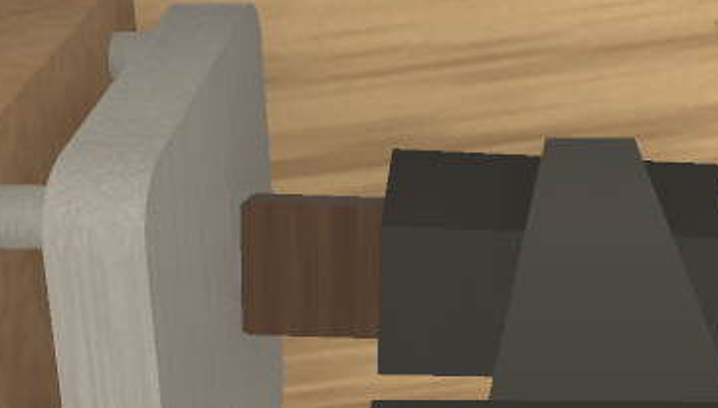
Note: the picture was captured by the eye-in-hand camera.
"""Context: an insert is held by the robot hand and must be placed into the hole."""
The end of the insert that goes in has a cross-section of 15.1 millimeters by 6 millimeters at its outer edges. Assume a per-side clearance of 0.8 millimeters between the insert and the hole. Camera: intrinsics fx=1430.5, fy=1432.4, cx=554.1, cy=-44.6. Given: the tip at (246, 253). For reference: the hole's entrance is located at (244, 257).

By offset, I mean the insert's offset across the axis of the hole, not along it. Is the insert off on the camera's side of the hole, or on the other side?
the camera's side
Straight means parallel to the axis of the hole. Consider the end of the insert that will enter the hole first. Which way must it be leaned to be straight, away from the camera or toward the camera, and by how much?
Away from the camera, 4°
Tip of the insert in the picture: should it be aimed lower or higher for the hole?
lower
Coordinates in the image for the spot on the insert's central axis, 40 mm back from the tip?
(641, 266)
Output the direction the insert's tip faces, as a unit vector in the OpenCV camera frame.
[-1.00, -0.04, -0.05]
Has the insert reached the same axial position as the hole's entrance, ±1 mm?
Yes
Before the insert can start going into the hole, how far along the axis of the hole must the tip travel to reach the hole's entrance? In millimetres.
0.5 mm
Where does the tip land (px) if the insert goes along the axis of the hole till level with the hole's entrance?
(240, 253)
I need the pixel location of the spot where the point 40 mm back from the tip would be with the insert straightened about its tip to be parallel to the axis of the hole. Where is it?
(643, 255)
